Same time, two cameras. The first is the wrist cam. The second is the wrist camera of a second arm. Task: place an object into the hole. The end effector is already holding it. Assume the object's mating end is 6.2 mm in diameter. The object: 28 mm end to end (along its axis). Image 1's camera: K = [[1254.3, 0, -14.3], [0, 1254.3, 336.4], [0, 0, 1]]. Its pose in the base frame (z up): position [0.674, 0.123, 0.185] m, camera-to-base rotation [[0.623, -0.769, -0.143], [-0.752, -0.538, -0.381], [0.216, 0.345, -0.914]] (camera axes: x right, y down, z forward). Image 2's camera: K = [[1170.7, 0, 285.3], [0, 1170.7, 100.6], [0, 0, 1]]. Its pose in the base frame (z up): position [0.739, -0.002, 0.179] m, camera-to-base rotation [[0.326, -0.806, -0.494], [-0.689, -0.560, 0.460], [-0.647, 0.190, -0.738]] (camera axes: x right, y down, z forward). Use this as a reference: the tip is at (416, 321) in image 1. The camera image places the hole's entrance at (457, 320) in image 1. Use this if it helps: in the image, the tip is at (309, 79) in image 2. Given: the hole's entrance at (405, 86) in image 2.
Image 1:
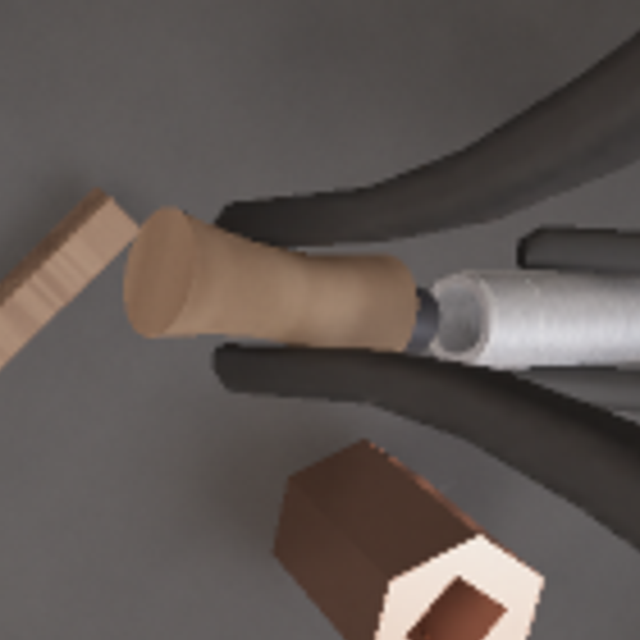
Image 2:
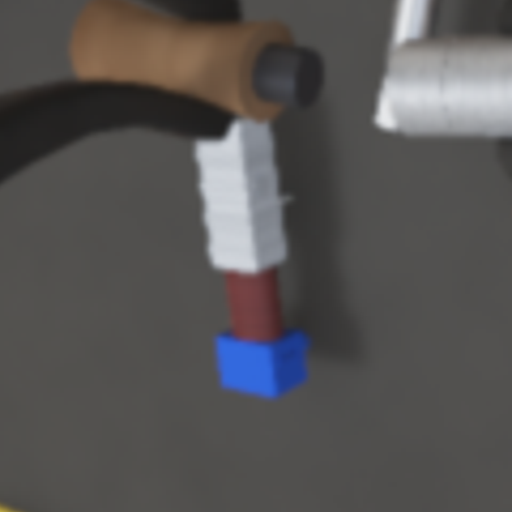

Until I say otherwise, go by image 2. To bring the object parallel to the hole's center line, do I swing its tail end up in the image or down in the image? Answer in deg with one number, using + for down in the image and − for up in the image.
9.2

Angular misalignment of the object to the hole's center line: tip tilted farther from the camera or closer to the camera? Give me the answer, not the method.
Closer

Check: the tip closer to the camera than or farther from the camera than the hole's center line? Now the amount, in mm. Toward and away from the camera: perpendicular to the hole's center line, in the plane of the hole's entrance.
Closer, 4 mm

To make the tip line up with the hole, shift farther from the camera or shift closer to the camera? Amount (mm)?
Farther, 4 mm
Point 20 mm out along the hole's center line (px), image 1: (288, 324)
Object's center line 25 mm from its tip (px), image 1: (184, 277)
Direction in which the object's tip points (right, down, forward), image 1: [0.91, 0.14, 0.40]
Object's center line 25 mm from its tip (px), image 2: (121, 44)
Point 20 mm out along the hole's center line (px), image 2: (236, 86)
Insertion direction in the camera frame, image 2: [0.86, 0.00, -0.50]
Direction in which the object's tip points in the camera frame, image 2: [0.84, 0.17, -0.52]
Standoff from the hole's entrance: 9 mm
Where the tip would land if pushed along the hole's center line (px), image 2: (388, 78)
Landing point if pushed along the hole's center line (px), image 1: (488, 319)
